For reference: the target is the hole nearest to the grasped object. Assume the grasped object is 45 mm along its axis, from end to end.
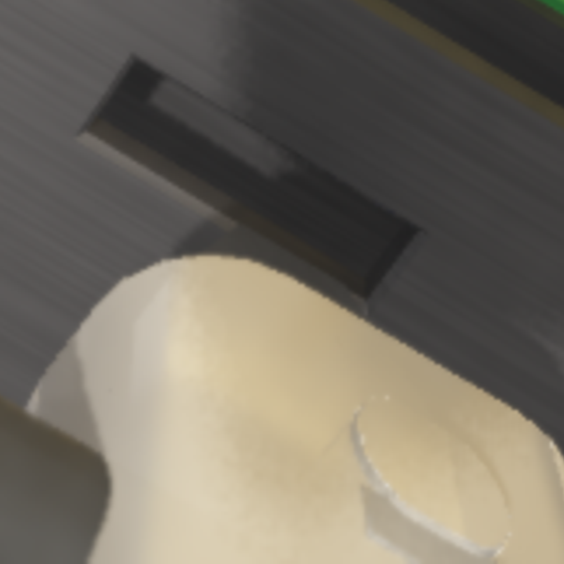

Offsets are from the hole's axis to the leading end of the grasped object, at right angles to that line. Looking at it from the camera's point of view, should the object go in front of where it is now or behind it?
front
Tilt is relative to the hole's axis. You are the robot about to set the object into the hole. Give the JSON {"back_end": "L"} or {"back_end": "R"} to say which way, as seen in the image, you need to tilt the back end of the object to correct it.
{"back_end": "L"}
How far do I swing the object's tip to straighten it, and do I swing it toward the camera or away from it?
3°, away from the camera
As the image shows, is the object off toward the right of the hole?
Yes
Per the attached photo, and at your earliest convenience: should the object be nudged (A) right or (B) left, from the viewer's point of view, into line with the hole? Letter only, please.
B
